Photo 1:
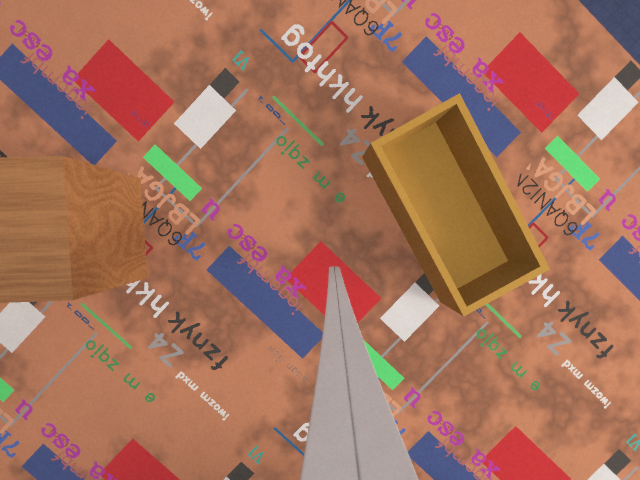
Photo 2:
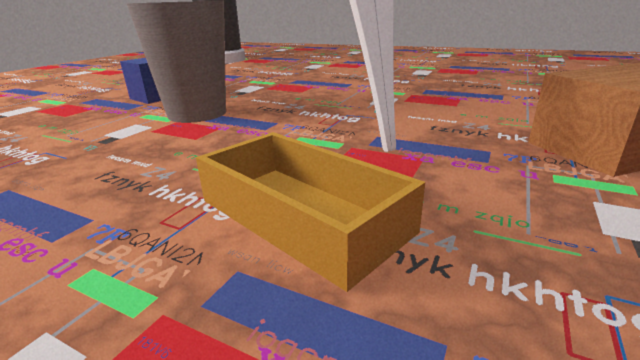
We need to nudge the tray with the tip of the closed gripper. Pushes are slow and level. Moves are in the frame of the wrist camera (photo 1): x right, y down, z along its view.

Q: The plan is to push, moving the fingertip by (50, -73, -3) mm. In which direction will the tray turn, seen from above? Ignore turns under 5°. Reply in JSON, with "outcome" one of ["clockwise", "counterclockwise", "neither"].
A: {"outcome": "clockwise"}

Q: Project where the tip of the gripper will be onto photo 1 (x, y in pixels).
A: (420, 146)
